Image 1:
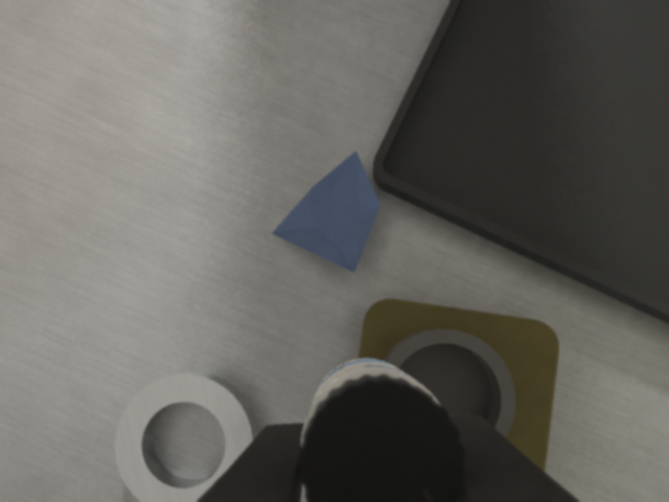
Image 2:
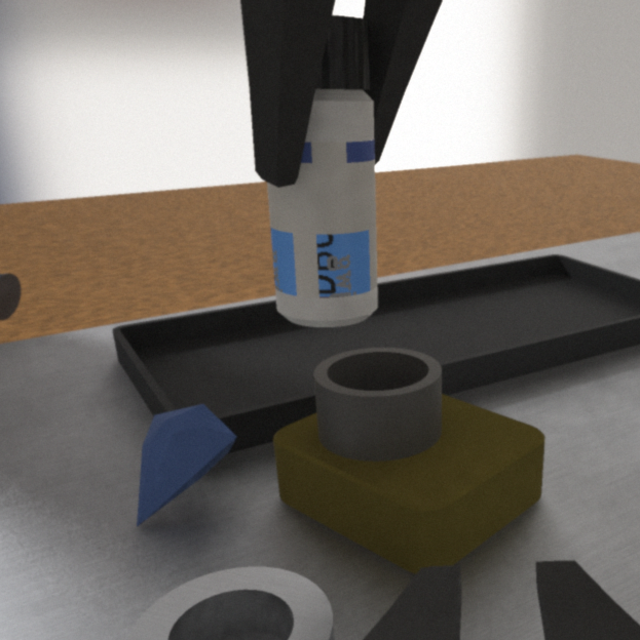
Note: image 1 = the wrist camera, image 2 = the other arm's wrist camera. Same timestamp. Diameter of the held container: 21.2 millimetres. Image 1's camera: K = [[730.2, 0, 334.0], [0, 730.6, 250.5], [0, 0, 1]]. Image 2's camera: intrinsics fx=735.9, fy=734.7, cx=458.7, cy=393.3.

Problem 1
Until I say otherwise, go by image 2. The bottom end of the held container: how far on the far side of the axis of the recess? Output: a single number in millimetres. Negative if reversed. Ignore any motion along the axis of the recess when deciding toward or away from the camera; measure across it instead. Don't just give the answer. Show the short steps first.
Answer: Leading end at (328, 315), recess at (378, 370)
Gap along the axis ≈ 19.1 mm
Pushed straight in, it lands at (333, 396)
Its miss has a component of 23.8 px toward the camera
Scale that way ≈ 1.7 px/mm
Offset = 23.8 / 1.7 = 14.0 mm
So: -14.0
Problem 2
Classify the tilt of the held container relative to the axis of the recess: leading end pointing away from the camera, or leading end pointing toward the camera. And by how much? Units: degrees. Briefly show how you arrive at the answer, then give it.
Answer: Leading end at (328, 315)
30 mm back along its center line: (321, 169)
If it were straight, that would be at (318, 170)
The difference has a component of 0.7 px away from the camera
At about 0.71 px/mm, that's 0.7 / 0.71 = 1.0 mm
Its tail end leans asin(1.0 / 30) = 2° that way, so its leading end points toward the camera
So: Toward, 2°
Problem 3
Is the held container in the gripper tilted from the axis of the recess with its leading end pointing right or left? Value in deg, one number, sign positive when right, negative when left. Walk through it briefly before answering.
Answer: Leading end at (328, 315)
30 mm back along its center line: (321, 169)
If it were straight, that would be at (318, 170)
The difference has a component of 2.9 px right
At about 5.13 px/mm, that's 2.9 / 5.13 = 0.6 mm
Its tail end leans asin(0.6 / 30) = 1° that way, so its leading end points left
So: -1
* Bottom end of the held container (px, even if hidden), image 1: (366, 411)
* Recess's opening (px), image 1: (445, 399)
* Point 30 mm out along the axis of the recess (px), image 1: (462, 415)
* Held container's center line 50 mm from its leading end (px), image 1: (379, 454)
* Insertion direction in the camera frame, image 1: [0.05, 0.10, 0.99]
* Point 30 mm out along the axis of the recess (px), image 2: (373, 248)
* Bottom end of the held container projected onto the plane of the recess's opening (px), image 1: (366, 402)
